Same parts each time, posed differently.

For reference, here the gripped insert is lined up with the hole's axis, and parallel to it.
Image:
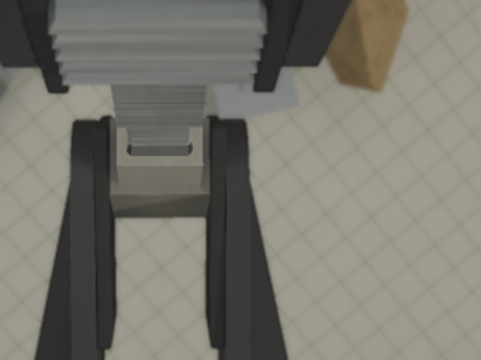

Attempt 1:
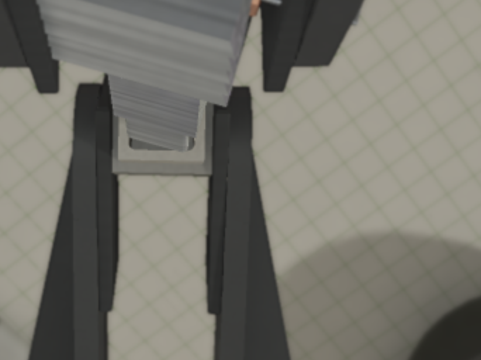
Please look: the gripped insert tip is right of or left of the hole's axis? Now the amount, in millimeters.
0 mm
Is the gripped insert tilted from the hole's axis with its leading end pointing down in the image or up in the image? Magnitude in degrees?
14.1 degrees down
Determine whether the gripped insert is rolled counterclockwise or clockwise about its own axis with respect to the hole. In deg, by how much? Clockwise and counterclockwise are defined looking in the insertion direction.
15.0 degrees clockwise
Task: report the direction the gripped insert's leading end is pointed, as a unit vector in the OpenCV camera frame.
[-0.01, 0.20, 0.98]

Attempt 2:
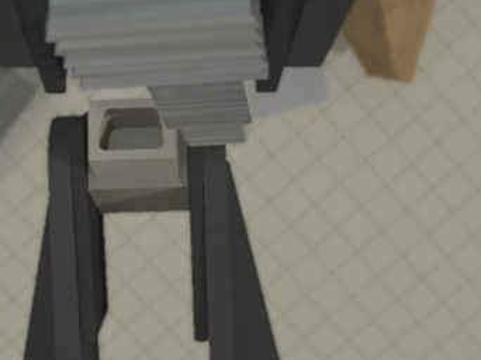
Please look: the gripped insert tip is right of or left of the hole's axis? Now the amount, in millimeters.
12 mm right
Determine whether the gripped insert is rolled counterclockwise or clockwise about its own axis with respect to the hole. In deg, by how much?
0.4 degrees clockwise
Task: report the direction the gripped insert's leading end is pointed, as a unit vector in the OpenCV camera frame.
[0.15, 0.19, 0.97]

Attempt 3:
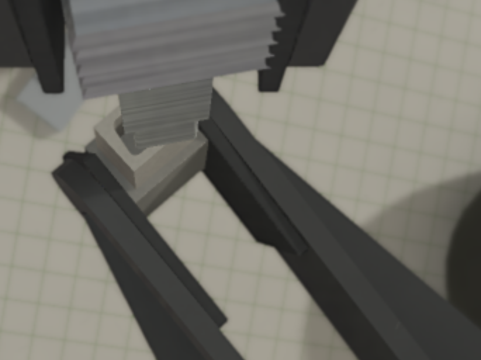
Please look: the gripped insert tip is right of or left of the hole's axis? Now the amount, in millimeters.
3 mm right
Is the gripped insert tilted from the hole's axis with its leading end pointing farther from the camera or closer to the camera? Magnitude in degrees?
0.3 degrees farther
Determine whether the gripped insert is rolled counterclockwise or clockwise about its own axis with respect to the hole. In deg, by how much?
31.4 degrees clockwise
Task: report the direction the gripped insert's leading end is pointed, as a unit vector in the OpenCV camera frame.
[0.00, 0.19, 0.98]

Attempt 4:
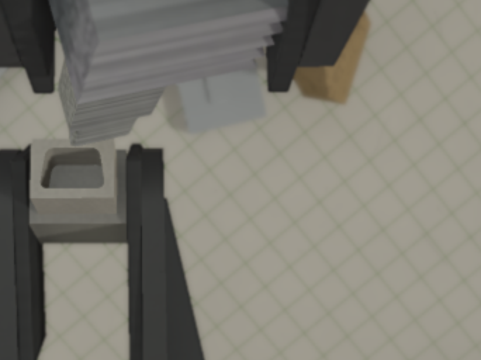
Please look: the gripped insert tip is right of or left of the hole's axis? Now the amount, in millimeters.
5 mm right
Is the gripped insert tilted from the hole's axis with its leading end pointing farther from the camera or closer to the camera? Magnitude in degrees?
3.5 degrees farther
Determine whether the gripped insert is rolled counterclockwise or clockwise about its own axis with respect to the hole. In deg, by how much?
15.4 degrees counterclockwise
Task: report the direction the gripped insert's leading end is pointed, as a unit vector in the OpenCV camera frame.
[-0.19, 0.18, 0.96]

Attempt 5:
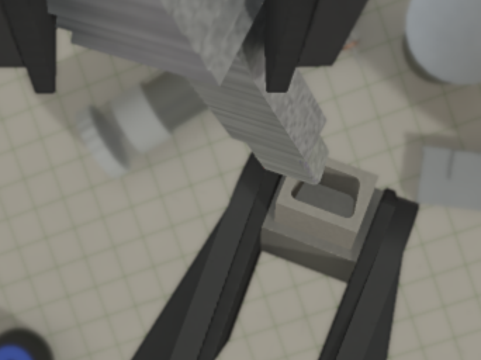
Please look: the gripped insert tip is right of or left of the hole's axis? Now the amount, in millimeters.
5 mm left
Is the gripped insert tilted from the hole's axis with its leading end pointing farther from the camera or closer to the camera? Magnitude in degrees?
4.3 degrees closer
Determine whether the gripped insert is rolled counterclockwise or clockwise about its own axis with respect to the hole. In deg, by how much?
4.6 degrees clockwise
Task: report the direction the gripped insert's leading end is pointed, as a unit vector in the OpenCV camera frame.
[0.39, 0.35, 0.85]

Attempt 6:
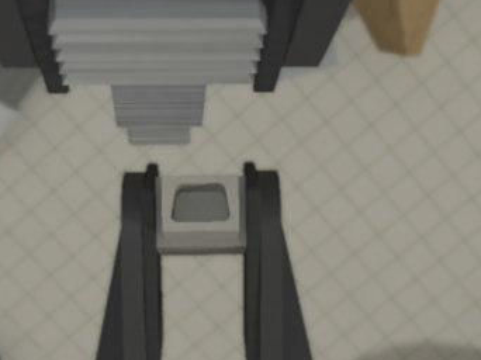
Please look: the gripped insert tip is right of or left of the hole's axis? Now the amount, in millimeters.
5 mm left
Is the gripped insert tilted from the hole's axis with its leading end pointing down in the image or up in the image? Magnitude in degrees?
5.7 degrees down
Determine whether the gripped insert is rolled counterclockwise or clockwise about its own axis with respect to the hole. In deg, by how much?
0.0 degrees
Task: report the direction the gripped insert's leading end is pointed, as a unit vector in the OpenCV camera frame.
[-0.01, 0.20, 0.98]

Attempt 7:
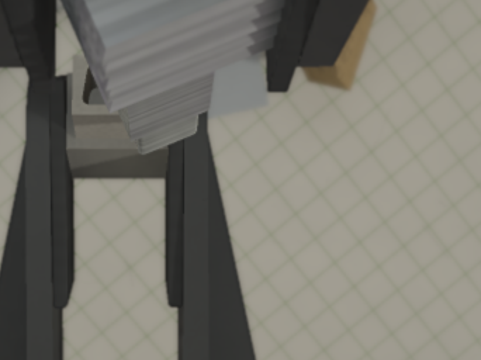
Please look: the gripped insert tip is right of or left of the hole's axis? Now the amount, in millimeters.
6 mm right
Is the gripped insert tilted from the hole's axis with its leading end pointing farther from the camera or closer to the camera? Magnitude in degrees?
1.4 degrees farther
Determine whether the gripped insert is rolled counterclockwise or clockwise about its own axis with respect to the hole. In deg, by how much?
22.8 degrees counterclockwise
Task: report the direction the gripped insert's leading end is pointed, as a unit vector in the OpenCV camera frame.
[-0.01, 0.20, 0.98]
